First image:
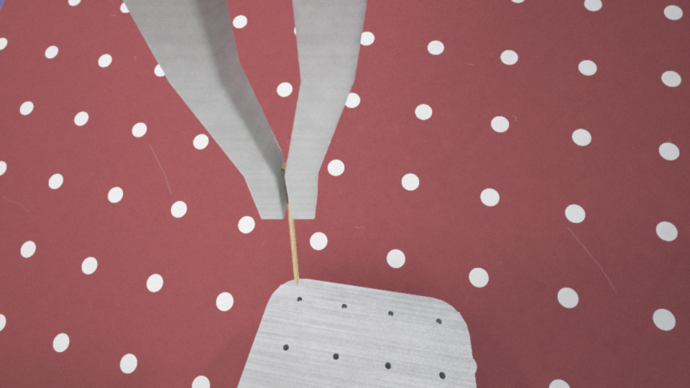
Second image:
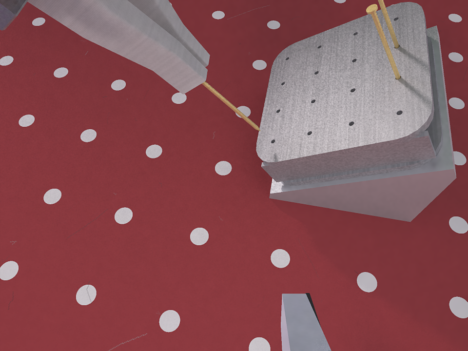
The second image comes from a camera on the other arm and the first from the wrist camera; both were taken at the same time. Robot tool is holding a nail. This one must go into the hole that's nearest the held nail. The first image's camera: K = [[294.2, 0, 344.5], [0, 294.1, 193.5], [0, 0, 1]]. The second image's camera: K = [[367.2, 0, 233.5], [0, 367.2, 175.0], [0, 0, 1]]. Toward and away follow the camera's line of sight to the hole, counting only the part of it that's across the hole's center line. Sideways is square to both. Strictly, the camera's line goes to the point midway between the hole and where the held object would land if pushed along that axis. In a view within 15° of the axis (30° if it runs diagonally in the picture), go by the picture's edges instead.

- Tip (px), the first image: (297, 284)
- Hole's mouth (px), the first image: (299, 299)
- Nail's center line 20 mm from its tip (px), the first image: (294, 257)
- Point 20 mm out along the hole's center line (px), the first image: (294, 279)
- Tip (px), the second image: (260, 130)
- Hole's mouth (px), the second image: (272, 141)
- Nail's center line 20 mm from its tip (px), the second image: (236, 110)
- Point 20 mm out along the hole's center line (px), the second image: (255, 121)
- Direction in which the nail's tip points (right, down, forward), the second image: [0.68, 0.48, 0.55]
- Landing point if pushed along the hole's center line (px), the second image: (270, 142)
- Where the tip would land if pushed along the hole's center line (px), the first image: (299, 295)
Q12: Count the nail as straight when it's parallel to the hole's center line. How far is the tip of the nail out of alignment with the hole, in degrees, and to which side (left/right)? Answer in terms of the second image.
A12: 7 degrees, right
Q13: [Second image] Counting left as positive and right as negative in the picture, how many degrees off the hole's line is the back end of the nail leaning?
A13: 7°
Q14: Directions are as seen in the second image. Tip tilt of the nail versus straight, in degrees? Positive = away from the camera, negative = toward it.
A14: -7°
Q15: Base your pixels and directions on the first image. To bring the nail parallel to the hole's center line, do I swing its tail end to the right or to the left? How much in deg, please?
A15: 5° left
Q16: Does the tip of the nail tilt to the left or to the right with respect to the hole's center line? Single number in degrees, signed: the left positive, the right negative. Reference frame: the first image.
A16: 5
